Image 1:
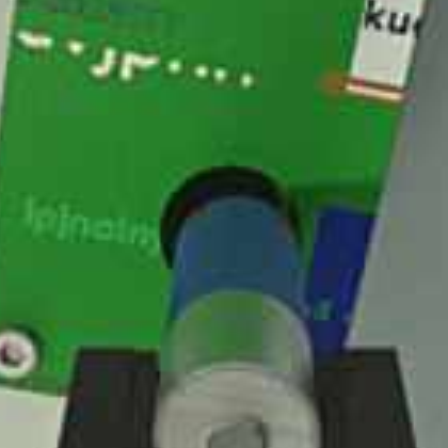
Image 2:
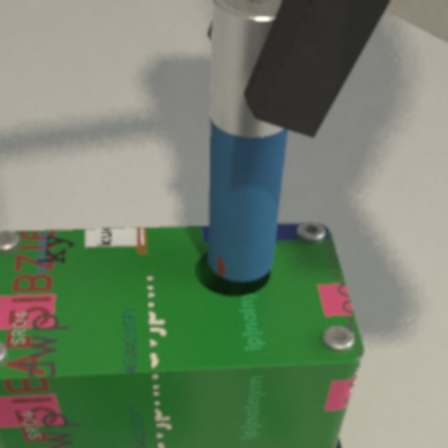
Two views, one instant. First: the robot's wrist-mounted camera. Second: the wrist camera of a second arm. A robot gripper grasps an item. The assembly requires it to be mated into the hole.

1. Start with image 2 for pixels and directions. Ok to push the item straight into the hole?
Not yet. Shift the item 1 mm left and 1 mm closer to the camera. Then push it straight in.
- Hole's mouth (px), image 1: (230, 234)
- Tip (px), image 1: (236, 254)
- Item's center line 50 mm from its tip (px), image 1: (236, 441)
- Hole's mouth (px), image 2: (233, 270)
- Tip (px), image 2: (240, 260)
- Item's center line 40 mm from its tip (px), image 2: (253, 65)
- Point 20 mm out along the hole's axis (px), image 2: (237, 187)
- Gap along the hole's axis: 2 mm
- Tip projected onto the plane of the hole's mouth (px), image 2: (239, 267)
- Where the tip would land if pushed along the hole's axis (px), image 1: (236, 249)
